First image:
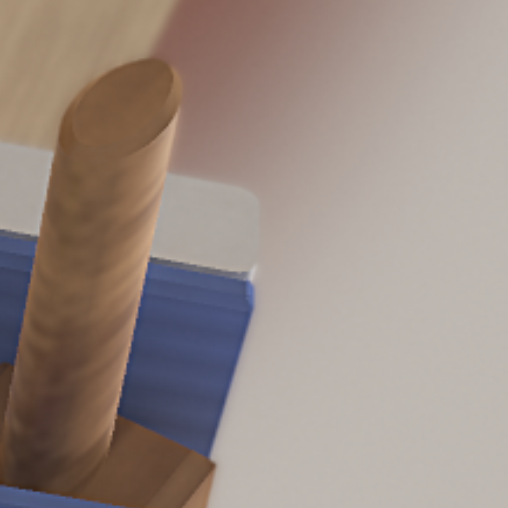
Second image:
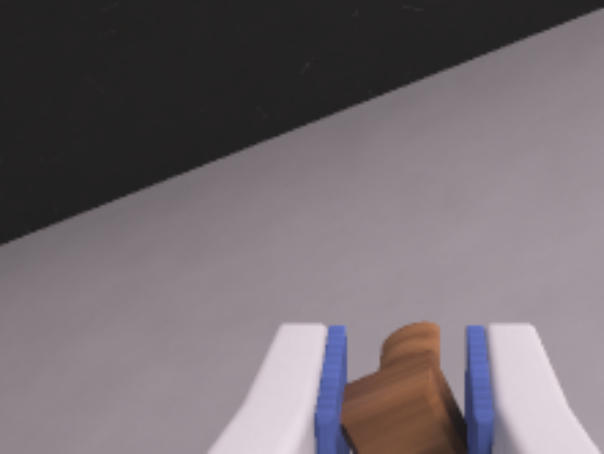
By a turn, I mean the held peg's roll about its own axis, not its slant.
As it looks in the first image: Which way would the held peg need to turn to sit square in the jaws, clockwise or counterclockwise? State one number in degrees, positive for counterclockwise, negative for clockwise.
+25
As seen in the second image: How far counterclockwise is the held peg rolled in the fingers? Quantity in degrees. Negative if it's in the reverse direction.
+25
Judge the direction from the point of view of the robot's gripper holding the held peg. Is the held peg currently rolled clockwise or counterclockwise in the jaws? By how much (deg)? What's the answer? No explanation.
Counterclockwise, 25°
